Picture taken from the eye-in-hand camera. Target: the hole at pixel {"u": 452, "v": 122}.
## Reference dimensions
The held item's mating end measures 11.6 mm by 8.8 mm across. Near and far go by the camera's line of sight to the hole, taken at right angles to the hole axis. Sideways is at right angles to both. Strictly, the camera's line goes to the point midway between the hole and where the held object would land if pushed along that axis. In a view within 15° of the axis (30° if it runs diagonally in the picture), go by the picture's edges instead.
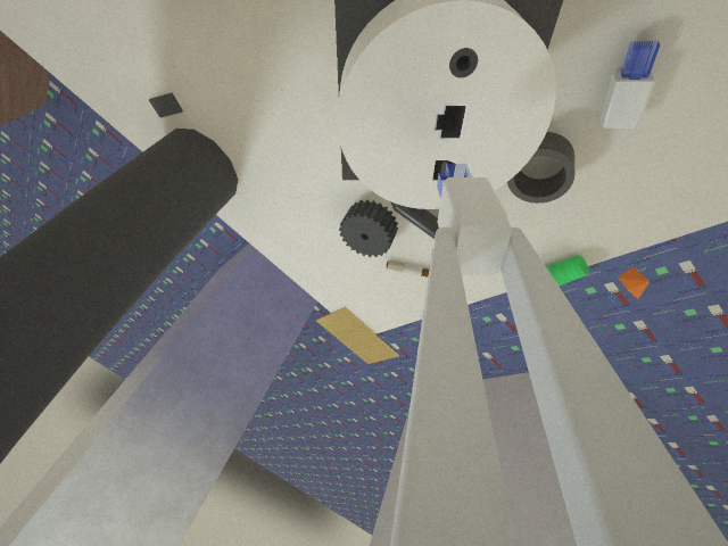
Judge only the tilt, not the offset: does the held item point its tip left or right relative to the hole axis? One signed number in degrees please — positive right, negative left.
-3
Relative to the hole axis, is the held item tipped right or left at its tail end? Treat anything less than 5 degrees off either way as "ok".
ok
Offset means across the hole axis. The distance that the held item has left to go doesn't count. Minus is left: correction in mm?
5 mm
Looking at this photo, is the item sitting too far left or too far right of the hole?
It's sitting too far left.
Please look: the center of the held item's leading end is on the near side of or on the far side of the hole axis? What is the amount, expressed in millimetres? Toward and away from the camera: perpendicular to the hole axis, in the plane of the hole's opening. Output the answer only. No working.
11 mm to the far side
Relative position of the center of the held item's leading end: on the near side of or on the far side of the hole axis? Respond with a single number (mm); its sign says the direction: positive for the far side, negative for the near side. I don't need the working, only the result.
+11
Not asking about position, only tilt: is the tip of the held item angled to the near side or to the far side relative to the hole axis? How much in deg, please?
6 degrees to the far side
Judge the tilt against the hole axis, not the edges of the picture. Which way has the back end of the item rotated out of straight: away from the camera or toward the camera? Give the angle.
Toward the camera, 6°
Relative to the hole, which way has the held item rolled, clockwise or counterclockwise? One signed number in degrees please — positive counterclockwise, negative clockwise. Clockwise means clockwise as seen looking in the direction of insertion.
0
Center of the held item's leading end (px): (453, 179)
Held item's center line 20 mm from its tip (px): (465, 210)
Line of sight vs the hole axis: 29 degrees
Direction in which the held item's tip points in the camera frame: [0.00, -0.65, 0.76]
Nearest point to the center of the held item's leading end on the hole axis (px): (461, 147)
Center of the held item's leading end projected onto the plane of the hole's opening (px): (446, 153)
